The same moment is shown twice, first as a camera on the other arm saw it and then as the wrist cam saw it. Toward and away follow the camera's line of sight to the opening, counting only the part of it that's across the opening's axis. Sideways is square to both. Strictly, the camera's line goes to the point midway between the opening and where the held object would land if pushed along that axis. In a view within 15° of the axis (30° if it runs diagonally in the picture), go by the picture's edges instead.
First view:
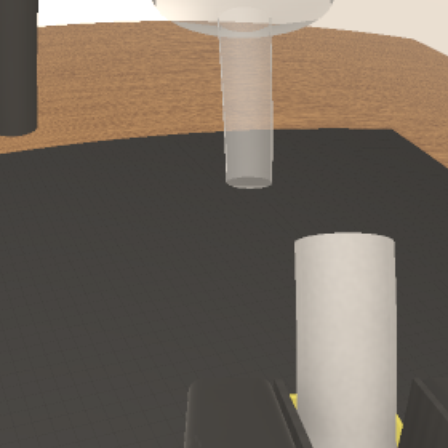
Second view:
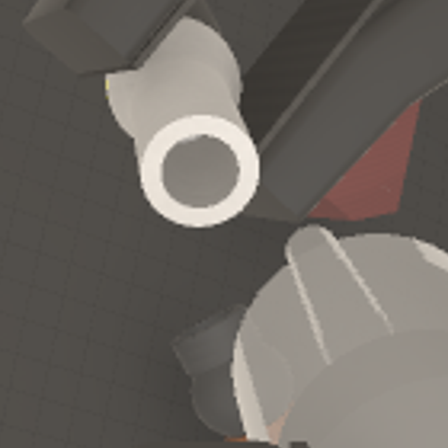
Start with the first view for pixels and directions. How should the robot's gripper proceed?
Move the held syringe 9.5 mm right and 5.3 mm away from the camera. Then guide it straight in.
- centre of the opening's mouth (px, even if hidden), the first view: (344, 242)
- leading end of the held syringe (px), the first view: (249, 182)
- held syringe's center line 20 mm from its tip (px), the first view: (243, 10)
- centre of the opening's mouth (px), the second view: (200, 171)
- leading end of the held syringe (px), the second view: (311, 249)
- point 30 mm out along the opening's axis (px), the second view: (245, 323)
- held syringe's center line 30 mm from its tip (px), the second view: (393, 417)
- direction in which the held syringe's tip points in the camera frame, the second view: [-0.03, -0.54, 0.84]
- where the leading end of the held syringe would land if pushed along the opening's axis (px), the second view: (301, 226)
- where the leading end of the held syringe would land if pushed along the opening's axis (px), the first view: (251, 234)
